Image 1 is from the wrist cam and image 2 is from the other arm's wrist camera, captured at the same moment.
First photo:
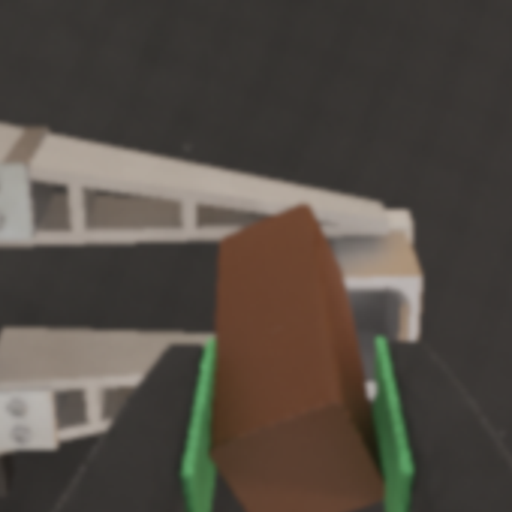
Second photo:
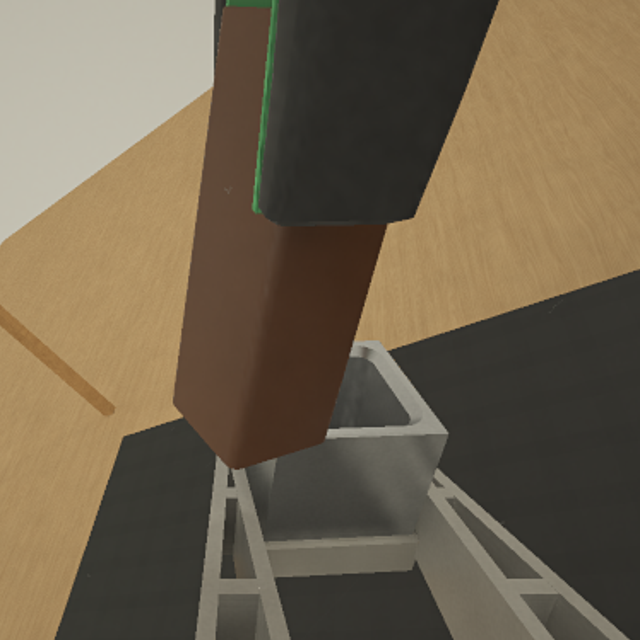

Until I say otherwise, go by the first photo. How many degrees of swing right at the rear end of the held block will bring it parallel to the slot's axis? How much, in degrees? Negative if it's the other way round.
-2
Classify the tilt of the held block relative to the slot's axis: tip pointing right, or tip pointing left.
left
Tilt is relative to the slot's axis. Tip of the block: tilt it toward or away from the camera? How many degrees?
Away, 5°
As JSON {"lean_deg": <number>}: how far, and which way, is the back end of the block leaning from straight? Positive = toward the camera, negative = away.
{"lean_deg": -5}
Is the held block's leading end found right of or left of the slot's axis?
left
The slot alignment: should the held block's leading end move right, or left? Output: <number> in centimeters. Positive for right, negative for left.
1.31
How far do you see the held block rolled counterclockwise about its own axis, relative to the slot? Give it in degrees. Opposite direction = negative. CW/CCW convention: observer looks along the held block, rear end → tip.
24
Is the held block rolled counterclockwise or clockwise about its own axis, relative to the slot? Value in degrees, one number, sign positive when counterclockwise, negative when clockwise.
24
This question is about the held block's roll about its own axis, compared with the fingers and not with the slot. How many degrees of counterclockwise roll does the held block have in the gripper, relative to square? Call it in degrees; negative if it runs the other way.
23
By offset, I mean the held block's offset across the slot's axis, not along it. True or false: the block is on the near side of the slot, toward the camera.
True
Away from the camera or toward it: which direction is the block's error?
Toward the camera.
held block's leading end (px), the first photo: (282, 259)
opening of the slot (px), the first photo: (347, 342)
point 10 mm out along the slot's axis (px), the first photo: (350, 364)
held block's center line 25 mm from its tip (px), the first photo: (288, 323)
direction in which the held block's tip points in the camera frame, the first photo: [-0.04, -0.55, 0.83]
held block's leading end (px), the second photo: (246, 420)
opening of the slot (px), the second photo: (335, 382)
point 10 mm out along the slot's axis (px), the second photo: (344, 342)
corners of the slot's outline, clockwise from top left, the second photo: (264, 352), (369, 349), (419, 418), (294, 423)
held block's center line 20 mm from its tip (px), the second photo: (266, 324)
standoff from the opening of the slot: 0.31 cm
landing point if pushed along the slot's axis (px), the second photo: (244, 433)
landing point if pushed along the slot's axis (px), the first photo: (282, 254)
